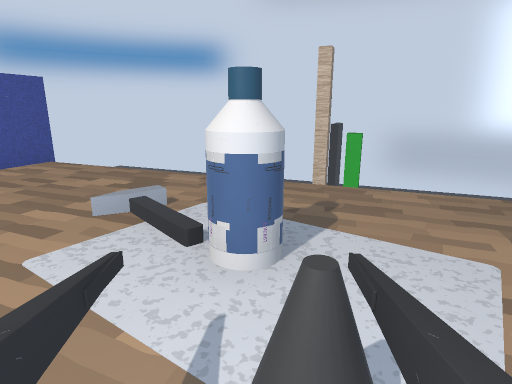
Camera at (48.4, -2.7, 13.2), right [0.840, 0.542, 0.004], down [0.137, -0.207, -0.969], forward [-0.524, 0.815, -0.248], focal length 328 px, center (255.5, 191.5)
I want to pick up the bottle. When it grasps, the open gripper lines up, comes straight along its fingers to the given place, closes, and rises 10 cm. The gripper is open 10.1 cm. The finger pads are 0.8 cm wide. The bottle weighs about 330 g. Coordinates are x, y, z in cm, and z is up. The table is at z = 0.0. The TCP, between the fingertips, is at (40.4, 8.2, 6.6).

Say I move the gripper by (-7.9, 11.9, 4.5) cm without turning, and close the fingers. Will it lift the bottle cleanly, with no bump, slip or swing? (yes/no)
yes

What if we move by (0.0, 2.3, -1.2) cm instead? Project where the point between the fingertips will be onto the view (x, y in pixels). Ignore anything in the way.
(261, 263)

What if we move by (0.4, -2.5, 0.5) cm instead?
(204, 273)

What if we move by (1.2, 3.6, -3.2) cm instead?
(294, 293)

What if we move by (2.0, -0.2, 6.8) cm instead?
(275, 100)

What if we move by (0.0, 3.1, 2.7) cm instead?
(271, 186)

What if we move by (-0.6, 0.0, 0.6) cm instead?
(224, 243)

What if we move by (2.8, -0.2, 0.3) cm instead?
(288, 270)

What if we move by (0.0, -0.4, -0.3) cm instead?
(230, 269)
